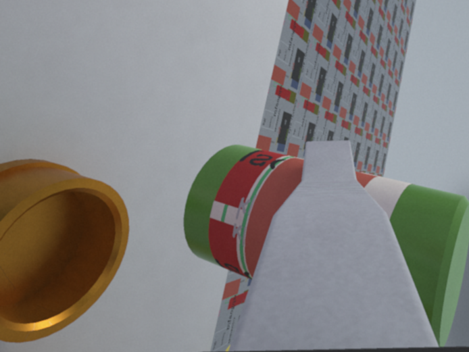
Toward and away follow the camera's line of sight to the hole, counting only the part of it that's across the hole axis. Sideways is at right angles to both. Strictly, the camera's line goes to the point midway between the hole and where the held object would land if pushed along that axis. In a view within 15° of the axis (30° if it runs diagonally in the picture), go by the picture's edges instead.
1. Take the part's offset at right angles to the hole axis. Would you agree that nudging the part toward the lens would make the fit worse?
No
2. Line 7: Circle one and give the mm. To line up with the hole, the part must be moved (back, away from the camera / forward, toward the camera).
Forward, toward the camera, 5.8 mm
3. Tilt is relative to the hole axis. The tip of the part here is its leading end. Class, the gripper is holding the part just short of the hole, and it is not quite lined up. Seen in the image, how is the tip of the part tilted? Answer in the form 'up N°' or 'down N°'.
up 2°
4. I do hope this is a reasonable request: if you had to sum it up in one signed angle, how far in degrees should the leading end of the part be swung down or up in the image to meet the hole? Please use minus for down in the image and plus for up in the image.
-2°
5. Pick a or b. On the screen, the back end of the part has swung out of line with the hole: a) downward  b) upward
a
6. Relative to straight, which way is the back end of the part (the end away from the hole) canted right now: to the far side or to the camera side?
Camera side
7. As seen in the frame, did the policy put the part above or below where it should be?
Above
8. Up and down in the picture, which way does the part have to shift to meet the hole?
Down
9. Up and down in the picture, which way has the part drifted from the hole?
Up
